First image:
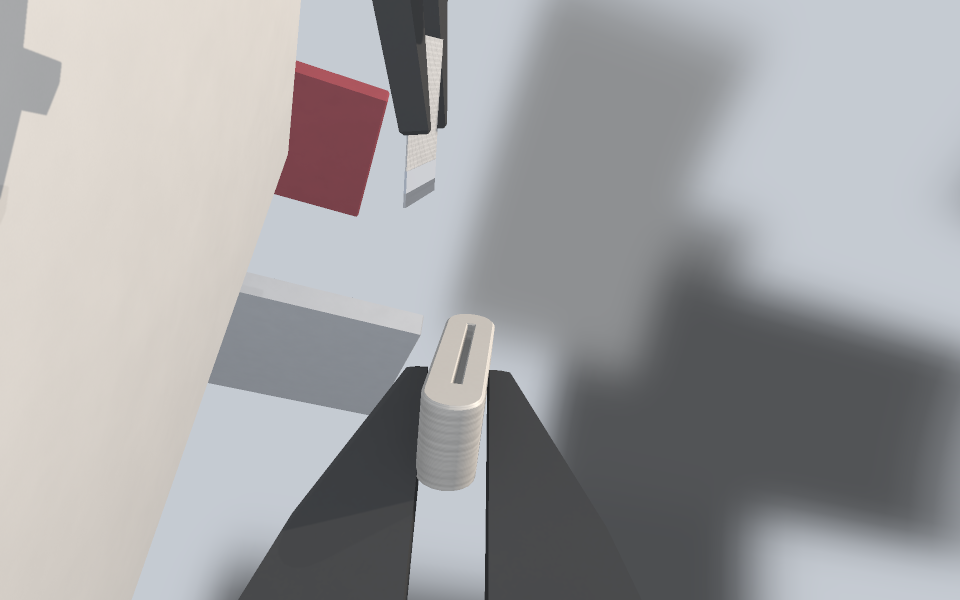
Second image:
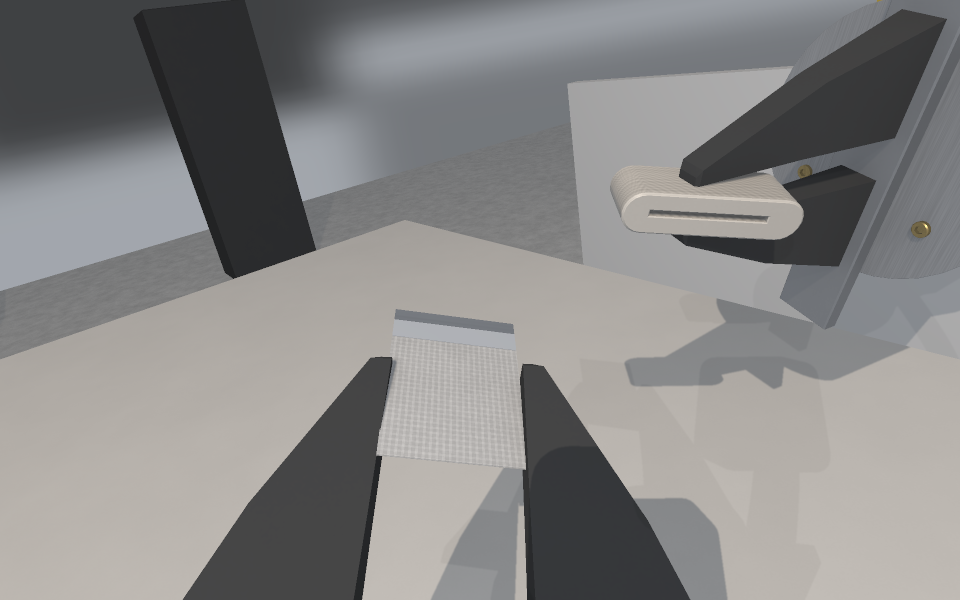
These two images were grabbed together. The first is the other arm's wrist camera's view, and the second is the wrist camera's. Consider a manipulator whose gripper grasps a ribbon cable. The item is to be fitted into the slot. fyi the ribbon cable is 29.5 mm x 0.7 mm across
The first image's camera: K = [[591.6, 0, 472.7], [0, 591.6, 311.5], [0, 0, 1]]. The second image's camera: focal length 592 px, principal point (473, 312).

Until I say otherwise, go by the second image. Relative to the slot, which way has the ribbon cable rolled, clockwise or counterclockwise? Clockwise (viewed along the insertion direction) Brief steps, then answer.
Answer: Across its leading end, its midline runs from (397, 310) to (510, 324)
Matched to the slot, that would run from (397, 316) to (511, 319)
So it's rolled about 7° clockwise
=> clockwise
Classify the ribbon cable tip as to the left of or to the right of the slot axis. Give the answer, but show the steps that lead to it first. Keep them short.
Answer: Leading end at (454, 317), slot at (708, 216)
Gap along the axis ≈ 19.2 mm
Pushed straight in, it lands at (457, 274)
Its miss has a component of 257.6 px left
Scale that way ≈ 3.86 px/mm
Offset = 257.6 / 3.86 = 66.7 mm
=> left
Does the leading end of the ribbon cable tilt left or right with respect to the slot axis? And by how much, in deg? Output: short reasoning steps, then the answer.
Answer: Leading end at (454, 317)
30 mm back along its center line: (454, 406)
If it were straight, that would be at (449, 405)
The difference has a component of 4.4 px right
At about 4.65 px/mm, that's 4.4 / 4.65 = 0.9 mm
Its tail end leans asin(0.9 / 30) = 2° that way, so its leading end points left
=> 2° left
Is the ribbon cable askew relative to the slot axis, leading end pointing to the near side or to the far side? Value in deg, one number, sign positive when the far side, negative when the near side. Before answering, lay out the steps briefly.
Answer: If it were straight, the ribbon cable would be seen about 38° from end-on
It's seen about 38° from end-on
Its tail end leans 38 - 38 = 0°
=> 0
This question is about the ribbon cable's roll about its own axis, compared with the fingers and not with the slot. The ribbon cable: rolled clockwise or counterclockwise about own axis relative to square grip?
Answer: clockwise
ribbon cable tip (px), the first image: (419, 198)
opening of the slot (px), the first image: (464, 350)
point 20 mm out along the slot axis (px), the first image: (474, 257)
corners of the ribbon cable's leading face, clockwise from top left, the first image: (403, 207), (431, 190), (433, 190), (406, 207)
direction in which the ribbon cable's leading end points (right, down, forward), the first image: [-0.09, 0.92, 0.38]
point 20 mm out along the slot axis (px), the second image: (735, 258)
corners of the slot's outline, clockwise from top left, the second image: (650, 210), (769, 217), (766, 222), (648, 216)
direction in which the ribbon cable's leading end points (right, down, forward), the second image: [-0.02, -0.61, 0.79]
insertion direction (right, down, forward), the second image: [0.01, -0.60, 0.80]
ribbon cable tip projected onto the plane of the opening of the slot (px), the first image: (415, 260)
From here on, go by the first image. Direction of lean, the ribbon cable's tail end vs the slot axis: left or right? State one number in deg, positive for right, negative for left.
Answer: -1
